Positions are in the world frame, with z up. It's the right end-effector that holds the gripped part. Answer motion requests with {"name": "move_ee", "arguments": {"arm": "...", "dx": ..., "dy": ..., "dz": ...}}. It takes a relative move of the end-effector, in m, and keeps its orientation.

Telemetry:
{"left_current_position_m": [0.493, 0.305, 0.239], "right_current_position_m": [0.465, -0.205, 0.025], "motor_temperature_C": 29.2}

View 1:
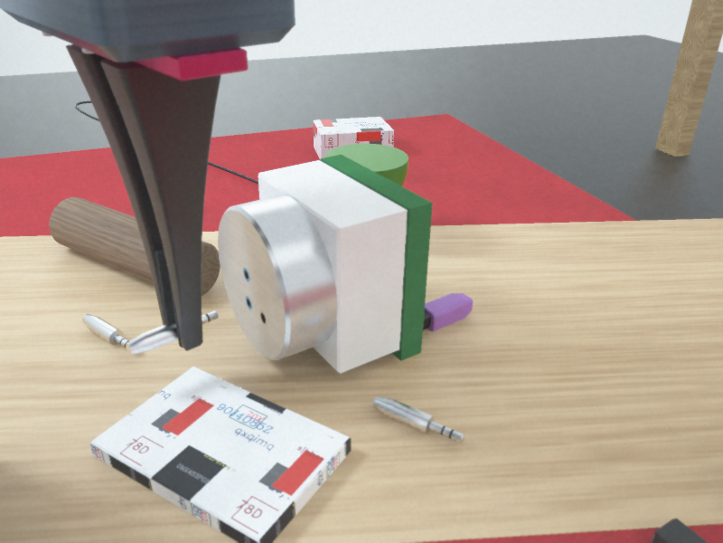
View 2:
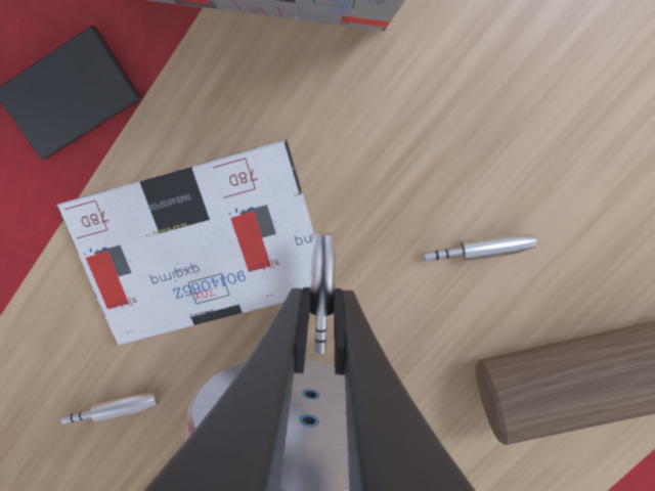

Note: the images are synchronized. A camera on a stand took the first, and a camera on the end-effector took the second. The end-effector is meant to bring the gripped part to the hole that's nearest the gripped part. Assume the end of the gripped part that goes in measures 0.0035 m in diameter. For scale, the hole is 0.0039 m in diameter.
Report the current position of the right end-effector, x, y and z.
[0.465, -0.205, 0.025]
